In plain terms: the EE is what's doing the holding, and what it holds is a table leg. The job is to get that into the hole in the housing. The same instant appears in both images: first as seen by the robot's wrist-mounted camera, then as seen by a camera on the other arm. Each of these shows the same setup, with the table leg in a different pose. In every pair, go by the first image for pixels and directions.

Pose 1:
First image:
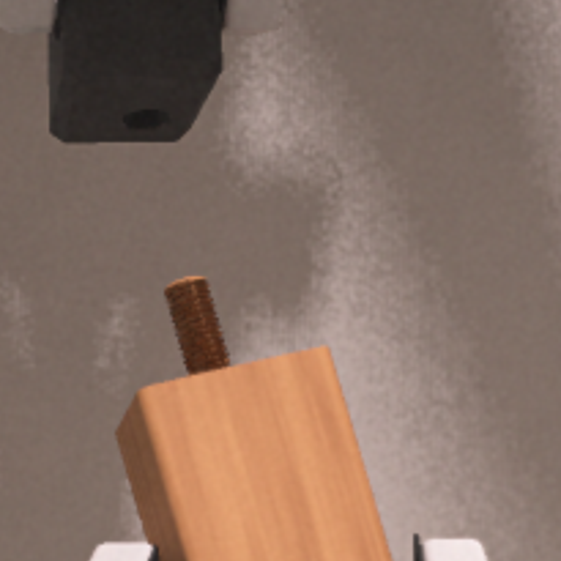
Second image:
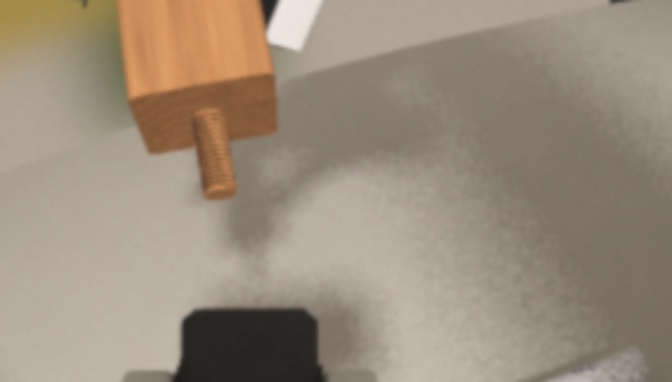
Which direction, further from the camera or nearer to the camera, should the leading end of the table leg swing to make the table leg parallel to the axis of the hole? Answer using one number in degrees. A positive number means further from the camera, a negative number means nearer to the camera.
-3
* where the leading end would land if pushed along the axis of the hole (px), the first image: x=173, y=117
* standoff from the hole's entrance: 24.0 mm

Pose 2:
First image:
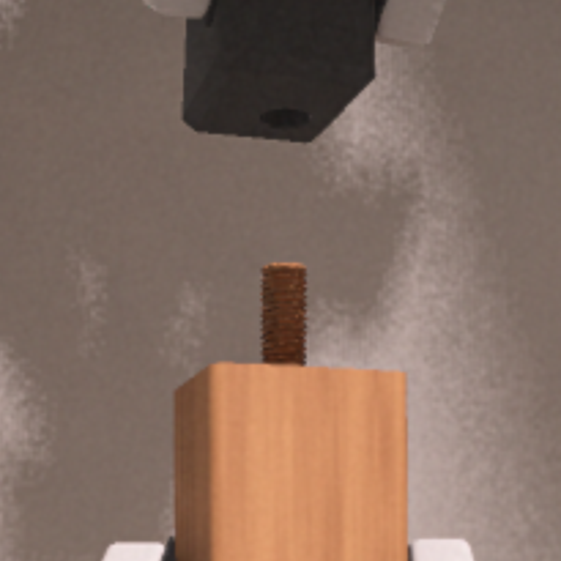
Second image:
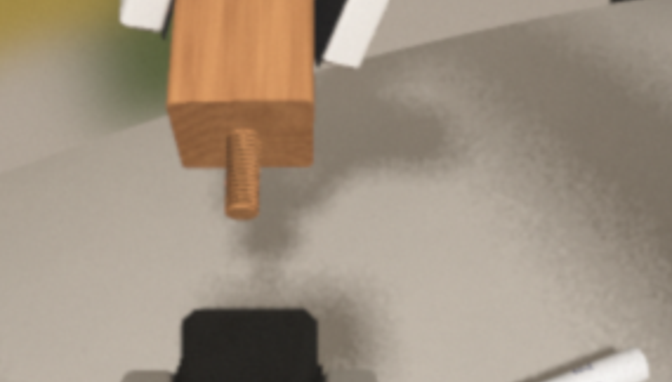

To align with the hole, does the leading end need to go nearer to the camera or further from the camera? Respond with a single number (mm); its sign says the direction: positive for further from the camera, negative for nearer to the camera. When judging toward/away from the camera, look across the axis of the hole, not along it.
0.0

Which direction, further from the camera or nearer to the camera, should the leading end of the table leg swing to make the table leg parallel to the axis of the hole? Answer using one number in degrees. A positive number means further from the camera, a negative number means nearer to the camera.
0
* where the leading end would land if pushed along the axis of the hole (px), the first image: x=284, y=119
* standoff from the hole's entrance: 20.8 mm

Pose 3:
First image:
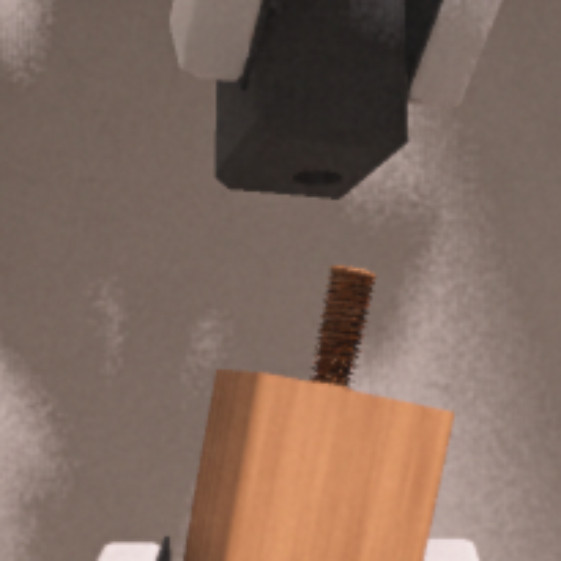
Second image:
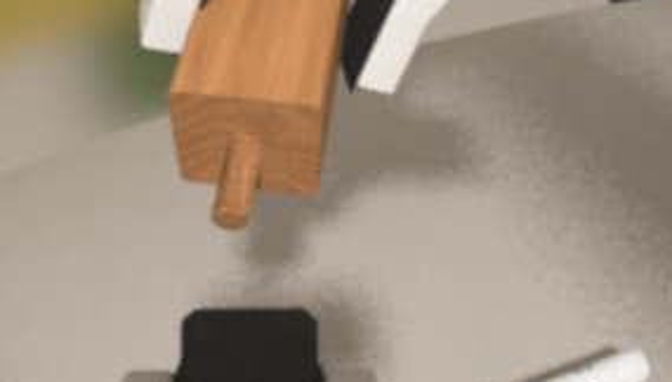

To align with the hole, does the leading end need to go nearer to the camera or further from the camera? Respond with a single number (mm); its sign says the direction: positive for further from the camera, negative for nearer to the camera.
8.9

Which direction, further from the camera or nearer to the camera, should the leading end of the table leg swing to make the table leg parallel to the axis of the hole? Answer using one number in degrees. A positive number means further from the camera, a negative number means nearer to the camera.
6
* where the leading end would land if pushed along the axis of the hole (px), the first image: x=352, y=155
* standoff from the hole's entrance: 15.2 mm

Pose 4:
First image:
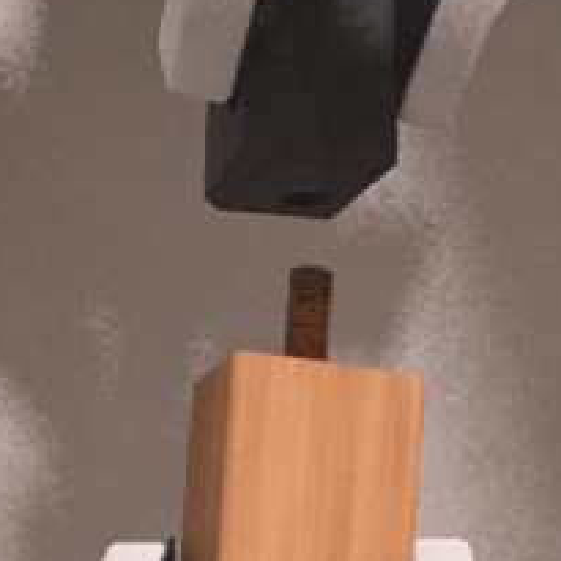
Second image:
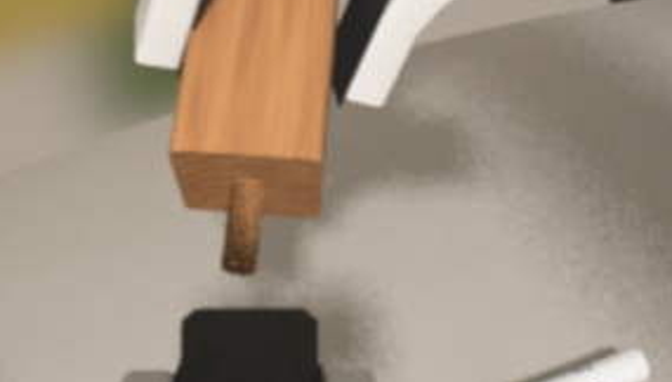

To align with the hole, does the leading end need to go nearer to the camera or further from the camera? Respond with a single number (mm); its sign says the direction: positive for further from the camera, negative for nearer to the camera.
1.3

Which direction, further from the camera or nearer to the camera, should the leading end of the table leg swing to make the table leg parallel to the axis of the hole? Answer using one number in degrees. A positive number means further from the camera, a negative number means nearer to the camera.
-3
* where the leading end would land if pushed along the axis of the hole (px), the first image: x=312, y=197
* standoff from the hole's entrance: 10.3 mm

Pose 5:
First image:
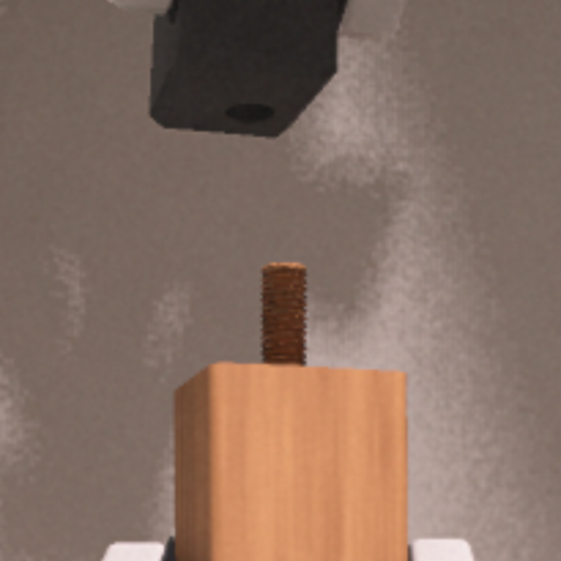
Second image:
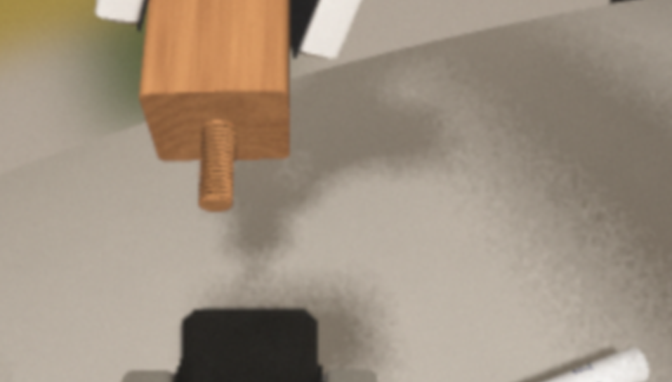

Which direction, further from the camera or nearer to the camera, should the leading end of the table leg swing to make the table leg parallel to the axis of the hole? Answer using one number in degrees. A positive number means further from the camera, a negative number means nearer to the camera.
0
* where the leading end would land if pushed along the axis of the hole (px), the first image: x=285, y=113
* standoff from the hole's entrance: 21.8 mm
